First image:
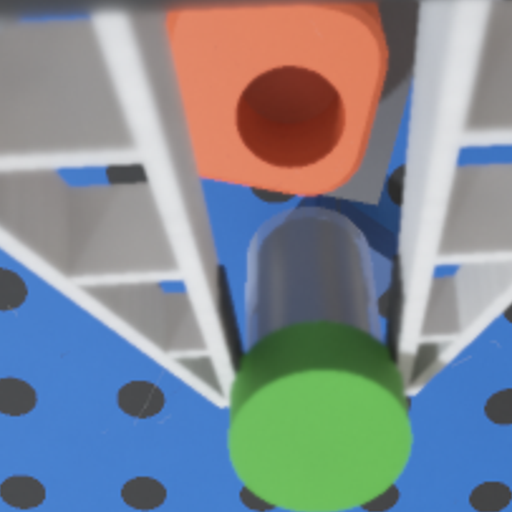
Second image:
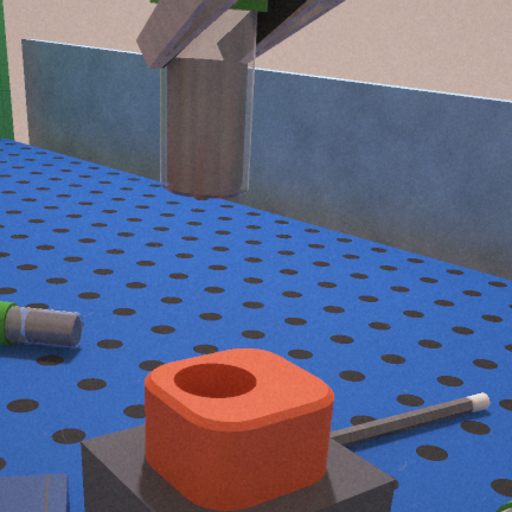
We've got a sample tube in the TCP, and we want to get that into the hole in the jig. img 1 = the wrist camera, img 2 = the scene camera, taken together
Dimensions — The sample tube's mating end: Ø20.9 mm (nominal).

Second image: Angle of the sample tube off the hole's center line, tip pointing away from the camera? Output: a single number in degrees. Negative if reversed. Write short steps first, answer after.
If it were straight, the sample tube would be seen about 79° from end-on
It's seen about 79° from end-on
Its back end leans 79 - 79 = 0°
Final answer: 0

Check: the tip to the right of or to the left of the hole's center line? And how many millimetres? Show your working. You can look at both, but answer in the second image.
Tip at [204, 190], hole at [215, 379]
Gap along the axis ≈ 49.0 mm
Pushed straight in, it lands at [200, 377]
Its miss has a component of 15.4 px to the left
Scale that way ≈ 3.76 px/mm
Offset = 15.4 / 3.76 = 4.1 mm
Final answer: left, 4.1 mm

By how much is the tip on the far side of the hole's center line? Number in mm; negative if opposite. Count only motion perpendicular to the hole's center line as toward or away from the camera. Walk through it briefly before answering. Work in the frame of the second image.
The second image: tip at [204, 190], hole at [215, 379]
The first image: tip at [308, 258], hole at [290, 118]
Let g be the gap along the axis, d the offset away from the second image's camera, and s the offset to the right in the second image
s ≈ -4.1 mm
In the second image it looks 45.0 mm out along the axis: 0.91 g + 0.42 d = 45.0
In the first image it looks 1.8 mm across the axis (right is positive): -0.74 d - 0.67 s = 1.8
Solving: g = 48.9 mm, d = 1.3 mm
Final answer: 1.3
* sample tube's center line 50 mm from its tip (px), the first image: [320, 443]
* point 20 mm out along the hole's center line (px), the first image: [293, 162]
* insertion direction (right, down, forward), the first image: [-0.09, -0.58, 0.81]
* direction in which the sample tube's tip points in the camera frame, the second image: [-0.07, 0.89, 0.46]
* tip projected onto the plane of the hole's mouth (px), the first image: [300, 135]
